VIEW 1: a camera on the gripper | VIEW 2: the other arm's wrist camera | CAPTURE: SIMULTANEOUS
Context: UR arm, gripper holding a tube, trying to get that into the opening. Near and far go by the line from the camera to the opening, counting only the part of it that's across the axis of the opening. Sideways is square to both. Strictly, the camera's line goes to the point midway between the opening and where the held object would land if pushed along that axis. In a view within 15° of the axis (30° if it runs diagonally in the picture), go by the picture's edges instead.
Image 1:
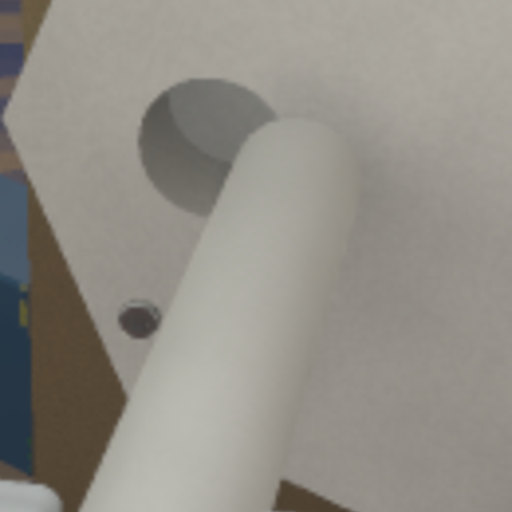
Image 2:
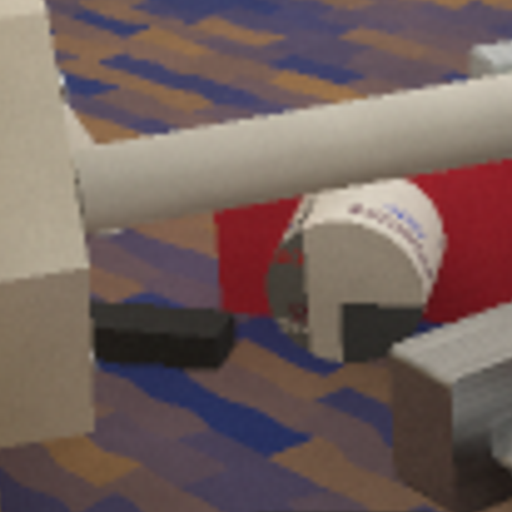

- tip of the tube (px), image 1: (298, 178)
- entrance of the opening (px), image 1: (213, 149)
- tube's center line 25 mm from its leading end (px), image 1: (255, 296)
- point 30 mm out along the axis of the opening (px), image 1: (144, 290)
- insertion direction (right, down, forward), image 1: [0.11, -0.47, 0.88]
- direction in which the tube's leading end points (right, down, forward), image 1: [0.10, -0.46, 0.88]
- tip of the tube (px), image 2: (75, 192)
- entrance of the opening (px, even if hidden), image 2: (61, 215)
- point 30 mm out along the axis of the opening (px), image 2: (270, 181)
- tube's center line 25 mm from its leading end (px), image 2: (243, 163)
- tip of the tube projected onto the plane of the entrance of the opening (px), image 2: (51, 196)
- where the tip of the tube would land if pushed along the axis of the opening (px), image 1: (303, 164)
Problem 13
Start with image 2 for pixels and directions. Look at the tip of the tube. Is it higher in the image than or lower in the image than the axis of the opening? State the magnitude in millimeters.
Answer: 2.9 mm higher
